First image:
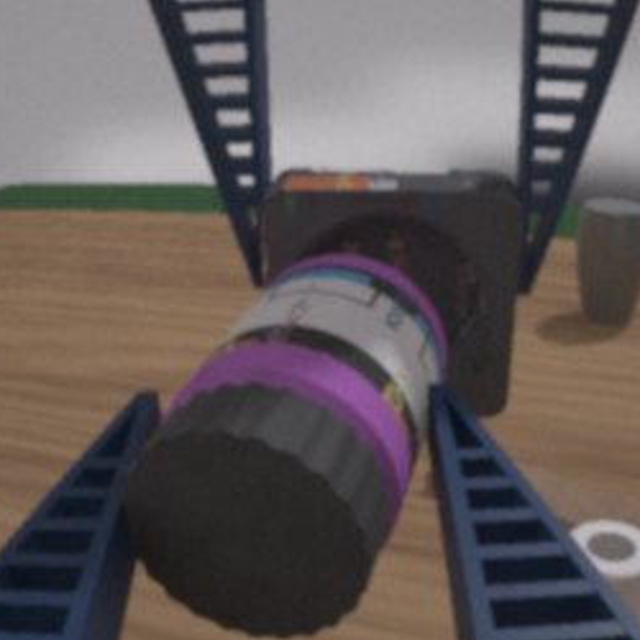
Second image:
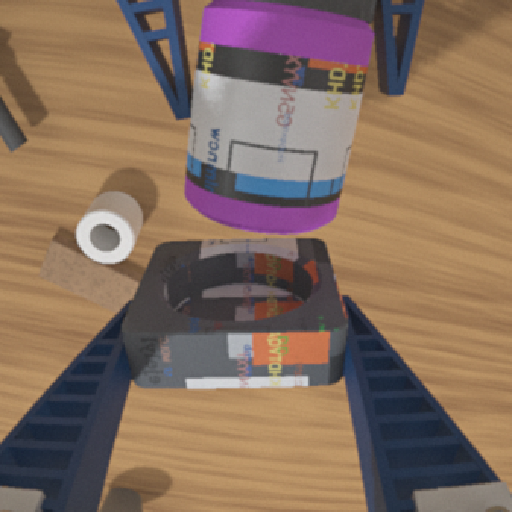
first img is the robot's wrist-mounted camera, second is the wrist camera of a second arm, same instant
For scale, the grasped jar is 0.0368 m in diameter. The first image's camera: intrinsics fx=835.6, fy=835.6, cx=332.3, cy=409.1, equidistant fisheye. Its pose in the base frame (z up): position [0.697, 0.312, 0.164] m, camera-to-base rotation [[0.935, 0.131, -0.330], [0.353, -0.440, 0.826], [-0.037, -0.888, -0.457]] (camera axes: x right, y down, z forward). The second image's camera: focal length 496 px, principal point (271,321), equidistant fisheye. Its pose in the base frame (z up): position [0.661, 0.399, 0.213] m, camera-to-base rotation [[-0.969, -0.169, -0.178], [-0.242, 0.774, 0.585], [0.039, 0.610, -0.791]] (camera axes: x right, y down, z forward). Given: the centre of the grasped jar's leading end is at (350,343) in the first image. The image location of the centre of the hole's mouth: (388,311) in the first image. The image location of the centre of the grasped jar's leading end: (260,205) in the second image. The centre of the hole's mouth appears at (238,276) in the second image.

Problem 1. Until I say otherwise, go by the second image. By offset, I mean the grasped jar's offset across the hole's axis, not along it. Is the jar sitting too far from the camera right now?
No

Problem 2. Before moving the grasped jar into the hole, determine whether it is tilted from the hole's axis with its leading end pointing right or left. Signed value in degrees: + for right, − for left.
-9

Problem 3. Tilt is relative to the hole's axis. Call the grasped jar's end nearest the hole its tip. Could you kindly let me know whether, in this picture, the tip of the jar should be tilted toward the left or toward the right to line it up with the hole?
The tip should be tilted toward the right.

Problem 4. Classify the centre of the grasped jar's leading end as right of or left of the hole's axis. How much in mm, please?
Right, 6.1 mm

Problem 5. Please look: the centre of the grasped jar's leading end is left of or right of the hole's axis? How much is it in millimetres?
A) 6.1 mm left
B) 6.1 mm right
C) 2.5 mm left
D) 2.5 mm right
B
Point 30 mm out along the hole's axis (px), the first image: (380,384)
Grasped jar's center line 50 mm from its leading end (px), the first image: (262,502)
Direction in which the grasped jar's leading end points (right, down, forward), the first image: [0.26, -0.50, 0.82]
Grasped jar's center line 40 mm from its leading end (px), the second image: (285,40)
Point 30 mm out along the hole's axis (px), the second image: (233,166)
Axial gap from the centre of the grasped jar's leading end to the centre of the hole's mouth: 20.8 mm
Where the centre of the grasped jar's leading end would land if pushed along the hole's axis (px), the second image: (261,281)
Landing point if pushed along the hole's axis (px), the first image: (358,297)

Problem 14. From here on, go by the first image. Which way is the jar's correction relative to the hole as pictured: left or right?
Right

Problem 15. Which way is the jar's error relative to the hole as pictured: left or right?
Left
